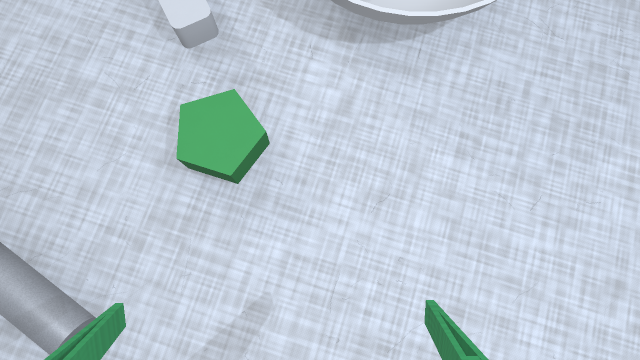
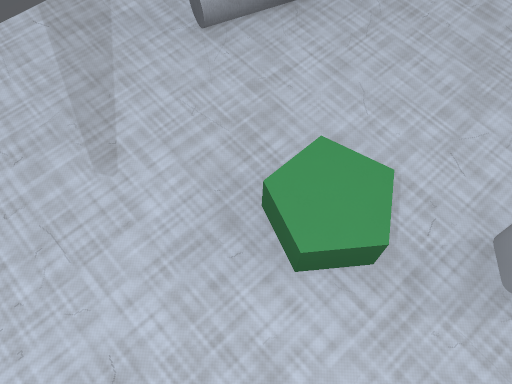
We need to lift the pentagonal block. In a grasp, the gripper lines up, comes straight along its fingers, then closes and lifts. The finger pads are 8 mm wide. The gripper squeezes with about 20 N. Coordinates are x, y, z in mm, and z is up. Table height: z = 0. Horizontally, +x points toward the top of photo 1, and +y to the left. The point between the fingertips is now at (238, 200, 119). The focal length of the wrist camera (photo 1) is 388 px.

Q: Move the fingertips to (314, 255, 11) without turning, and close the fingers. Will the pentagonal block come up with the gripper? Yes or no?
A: No

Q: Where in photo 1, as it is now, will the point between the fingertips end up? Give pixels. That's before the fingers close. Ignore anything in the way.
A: (207, 169)

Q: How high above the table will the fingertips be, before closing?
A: 11 mm
